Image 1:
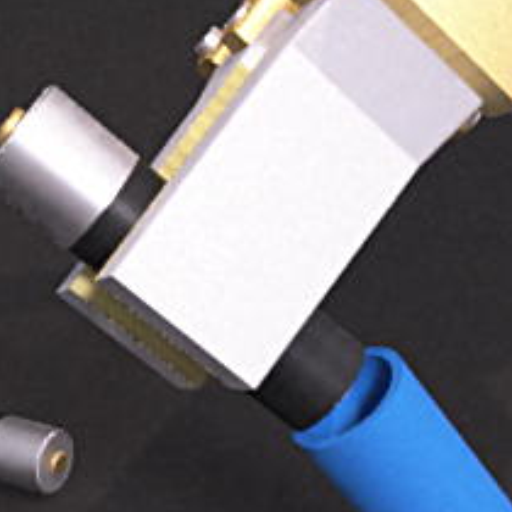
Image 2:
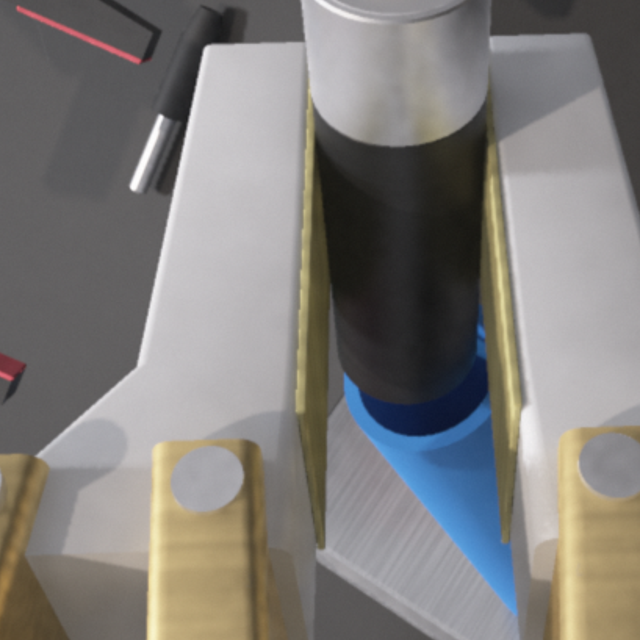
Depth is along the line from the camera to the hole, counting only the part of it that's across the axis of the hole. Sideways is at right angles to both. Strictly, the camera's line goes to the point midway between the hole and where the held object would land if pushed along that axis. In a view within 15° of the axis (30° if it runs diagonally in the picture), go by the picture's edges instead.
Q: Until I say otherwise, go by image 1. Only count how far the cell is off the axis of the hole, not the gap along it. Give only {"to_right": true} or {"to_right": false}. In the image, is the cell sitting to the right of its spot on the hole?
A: {"to_right": false}
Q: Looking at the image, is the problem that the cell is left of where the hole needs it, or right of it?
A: It's left of it.
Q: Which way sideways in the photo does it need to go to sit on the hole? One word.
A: right
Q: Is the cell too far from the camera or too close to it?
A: Too close to the camera, by 1.4 mm.
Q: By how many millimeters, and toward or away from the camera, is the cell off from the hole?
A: 1.4 mm toward the camera.
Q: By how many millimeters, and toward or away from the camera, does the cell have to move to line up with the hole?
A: 1.4 mm away from the camera.
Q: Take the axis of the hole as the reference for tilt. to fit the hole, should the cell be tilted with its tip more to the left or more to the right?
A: left
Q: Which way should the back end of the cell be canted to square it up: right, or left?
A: It should be canted right.
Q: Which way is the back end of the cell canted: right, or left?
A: It's canted left.
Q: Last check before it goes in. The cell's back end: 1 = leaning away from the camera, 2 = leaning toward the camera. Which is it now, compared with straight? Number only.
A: 1
